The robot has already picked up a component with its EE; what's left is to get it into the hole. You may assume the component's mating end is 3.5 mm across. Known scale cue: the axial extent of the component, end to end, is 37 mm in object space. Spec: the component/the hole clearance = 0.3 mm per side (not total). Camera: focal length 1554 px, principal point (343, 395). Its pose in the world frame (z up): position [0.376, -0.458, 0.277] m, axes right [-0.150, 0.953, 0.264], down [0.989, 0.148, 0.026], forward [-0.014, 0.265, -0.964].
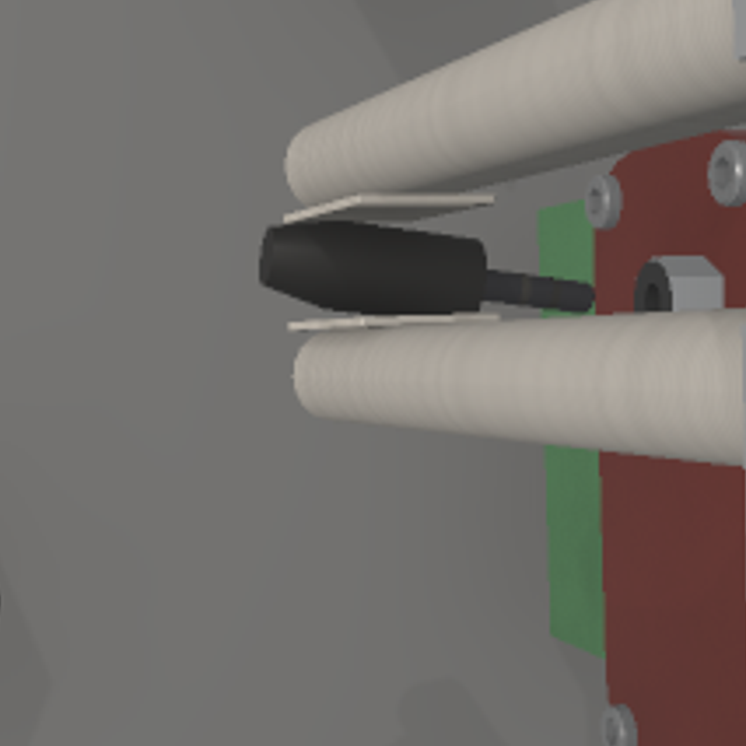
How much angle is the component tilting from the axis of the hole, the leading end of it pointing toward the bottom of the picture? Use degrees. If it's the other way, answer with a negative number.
9

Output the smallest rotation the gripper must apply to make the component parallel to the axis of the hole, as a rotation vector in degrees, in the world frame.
[0, 0, 9]

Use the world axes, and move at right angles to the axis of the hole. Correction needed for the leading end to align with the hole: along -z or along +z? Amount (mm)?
0.1 mm +z

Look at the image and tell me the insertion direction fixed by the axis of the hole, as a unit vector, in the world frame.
[-0.19, 0.98, 0.00]

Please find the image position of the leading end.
(590, 298)

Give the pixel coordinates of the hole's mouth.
(652, 301)

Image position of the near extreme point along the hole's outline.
(661, 301)

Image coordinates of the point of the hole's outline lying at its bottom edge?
(653, 319)

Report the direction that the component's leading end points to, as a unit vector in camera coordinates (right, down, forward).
[0.96, 0.10, 0.26]

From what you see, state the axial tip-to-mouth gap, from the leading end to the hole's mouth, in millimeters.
7.5

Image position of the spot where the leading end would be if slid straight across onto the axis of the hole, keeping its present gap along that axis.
(590, 303)

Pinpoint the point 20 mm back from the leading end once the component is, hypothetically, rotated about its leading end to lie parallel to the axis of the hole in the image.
(416, 304)

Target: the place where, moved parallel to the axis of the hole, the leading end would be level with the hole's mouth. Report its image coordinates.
(652, 297)

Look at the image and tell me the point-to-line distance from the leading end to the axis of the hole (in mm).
0.6
